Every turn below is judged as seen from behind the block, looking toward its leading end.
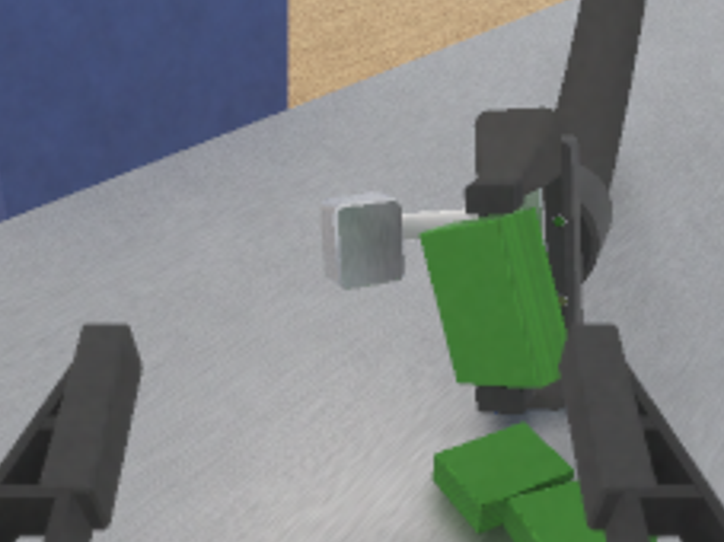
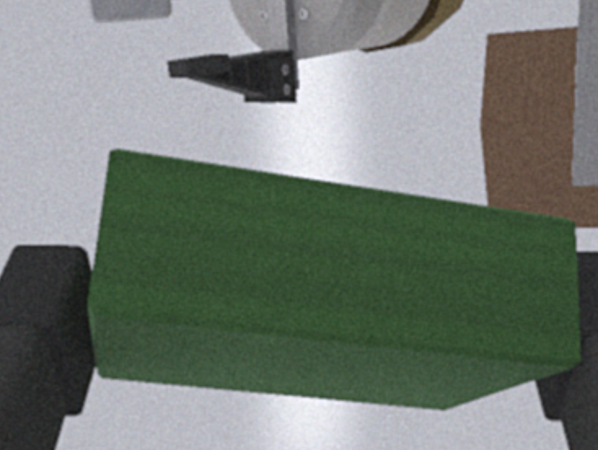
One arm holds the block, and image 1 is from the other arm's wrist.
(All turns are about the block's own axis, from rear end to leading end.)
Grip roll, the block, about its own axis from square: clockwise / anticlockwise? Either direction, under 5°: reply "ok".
Clockwise
